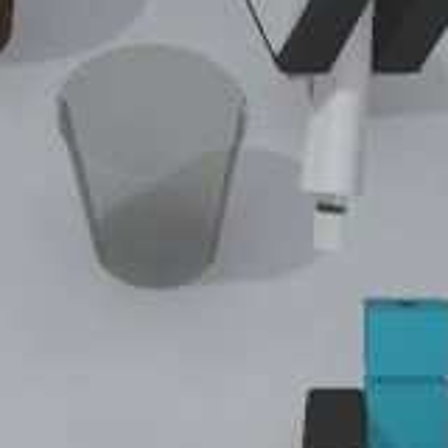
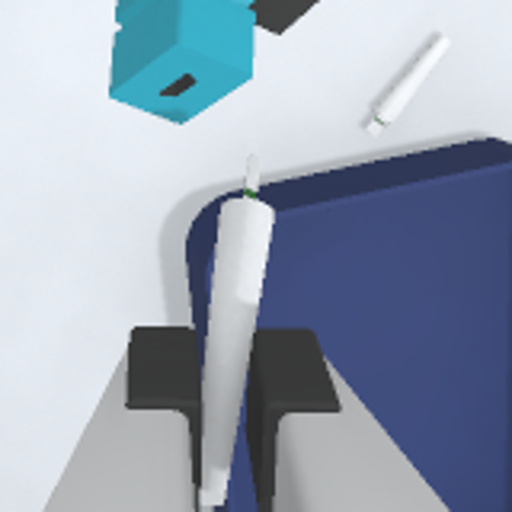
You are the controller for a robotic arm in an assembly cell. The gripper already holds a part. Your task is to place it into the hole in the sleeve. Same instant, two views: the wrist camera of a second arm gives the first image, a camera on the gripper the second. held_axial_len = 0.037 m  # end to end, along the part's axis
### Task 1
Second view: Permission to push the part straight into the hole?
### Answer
Not yet. Swing the part's tail end 5° right and 4° away from the camera, pivoting on its tip. Roll it 33° clockwise, as seen from its tail end. Shift the part 8 mm left and 5 mm towards the camera. Then slide it straight in.
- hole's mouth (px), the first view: (407, 304)
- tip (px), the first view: (325, 249)
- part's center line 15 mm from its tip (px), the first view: (338, 115)
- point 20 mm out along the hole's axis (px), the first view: (409, 127)
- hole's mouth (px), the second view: (179, 86)
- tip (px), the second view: (253, 165)
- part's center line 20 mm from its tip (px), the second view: (230, 335)
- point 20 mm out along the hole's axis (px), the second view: (168, 261)
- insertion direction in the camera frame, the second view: [0.07, -0.95, 0.31]
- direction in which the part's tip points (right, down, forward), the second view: [0.15, -0.92, 0.36]
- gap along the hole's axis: 6 mm
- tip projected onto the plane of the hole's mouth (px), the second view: (255, 112)
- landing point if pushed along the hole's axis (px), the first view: (325, 304)

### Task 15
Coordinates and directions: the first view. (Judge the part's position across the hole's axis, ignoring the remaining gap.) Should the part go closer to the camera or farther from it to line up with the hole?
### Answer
Farther
